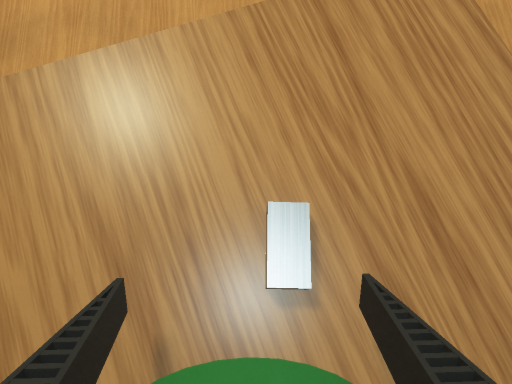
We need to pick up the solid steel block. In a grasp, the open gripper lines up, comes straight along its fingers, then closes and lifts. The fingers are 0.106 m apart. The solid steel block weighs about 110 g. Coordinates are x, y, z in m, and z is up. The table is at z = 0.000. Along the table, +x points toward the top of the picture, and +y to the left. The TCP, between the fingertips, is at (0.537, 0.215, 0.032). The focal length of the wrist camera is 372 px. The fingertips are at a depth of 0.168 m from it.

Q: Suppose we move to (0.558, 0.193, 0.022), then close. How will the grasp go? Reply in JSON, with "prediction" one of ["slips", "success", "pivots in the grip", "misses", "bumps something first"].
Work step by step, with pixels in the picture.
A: Open fingertips: (181, 251) and (393, 248)
Their height above the table: 0.022 m
Way in: clear.
Between the pads: nothing. They close 0.003 m short of it.
Answer: {"prediction": "misses"}

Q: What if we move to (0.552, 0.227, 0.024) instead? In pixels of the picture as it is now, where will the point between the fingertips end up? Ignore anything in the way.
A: (219, 262)

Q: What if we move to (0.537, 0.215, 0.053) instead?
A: (244, 290)

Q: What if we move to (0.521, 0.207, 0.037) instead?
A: (263, 332)

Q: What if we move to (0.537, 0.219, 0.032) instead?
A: (234, 292)
